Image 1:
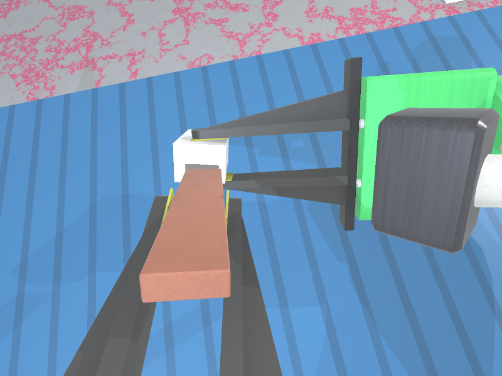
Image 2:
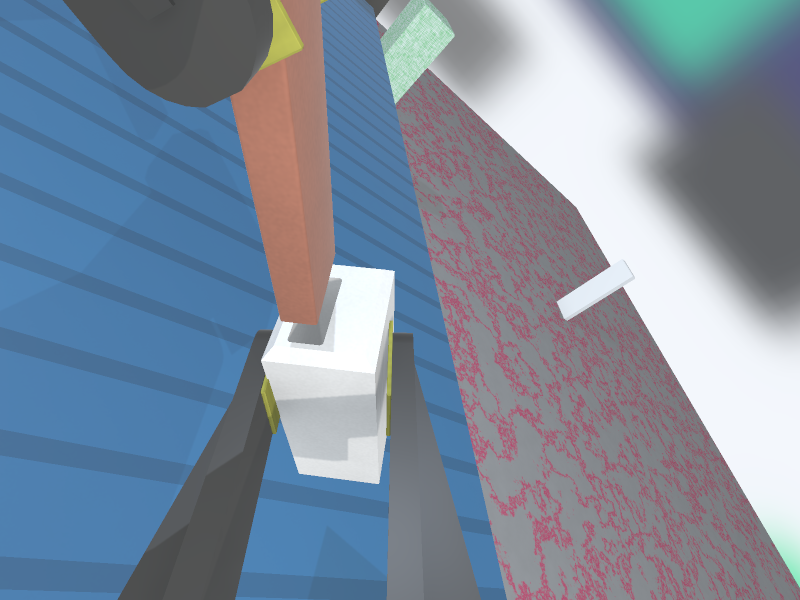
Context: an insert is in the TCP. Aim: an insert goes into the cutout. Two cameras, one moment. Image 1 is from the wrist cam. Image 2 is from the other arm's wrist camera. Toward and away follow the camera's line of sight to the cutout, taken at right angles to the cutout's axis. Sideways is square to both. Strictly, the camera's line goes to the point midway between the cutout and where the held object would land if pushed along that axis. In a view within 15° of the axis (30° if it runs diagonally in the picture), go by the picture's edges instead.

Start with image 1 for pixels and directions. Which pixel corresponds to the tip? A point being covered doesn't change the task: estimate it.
(203, 174)
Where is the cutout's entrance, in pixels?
(201, 170)
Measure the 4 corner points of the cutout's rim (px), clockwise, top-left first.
(184, 163), (218, 165), (218, 177), (184, 176)
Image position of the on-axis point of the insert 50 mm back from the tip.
(199, 205)
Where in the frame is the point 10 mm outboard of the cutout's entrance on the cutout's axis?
(199, 175)
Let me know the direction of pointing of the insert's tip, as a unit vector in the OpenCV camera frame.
[-0.12, -0.28, 0.95]
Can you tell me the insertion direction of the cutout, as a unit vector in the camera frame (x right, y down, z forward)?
[-0.04, -0.33, 0.94]
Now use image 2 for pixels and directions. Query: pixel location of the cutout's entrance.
(316, 308)
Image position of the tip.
(309, 285)
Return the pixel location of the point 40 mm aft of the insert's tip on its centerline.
(283, 84)
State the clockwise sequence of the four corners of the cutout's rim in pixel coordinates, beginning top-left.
(311, 275), (342, 278), (322, 345), (286, 341)
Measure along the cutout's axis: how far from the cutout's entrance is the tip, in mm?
8.8 mm
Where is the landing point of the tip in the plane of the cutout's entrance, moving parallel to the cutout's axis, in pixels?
(314, 315)
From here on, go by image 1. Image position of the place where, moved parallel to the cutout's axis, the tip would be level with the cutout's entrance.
(205, 170)
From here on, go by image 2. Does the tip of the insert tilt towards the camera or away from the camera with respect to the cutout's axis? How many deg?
Away, 5°
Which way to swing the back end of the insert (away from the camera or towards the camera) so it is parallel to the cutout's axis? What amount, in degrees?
Away, 5°
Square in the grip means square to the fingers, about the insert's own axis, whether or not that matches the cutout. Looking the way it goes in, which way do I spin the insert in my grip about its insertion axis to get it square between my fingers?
Clockwise
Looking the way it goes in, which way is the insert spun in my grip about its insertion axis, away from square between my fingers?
Counterclockwise
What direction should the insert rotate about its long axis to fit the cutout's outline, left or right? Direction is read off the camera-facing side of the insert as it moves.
Left
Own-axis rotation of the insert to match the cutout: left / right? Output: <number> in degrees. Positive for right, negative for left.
-2
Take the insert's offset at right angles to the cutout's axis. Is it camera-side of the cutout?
Yes.
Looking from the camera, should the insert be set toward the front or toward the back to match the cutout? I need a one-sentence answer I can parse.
It should be set toward the back.
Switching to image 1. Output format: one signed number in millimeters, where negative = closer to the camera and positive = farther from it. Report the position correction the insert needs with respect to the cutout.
0.9
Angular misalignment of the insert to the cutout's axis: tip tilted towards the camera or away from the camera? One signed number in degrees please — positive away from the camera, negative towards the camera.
5
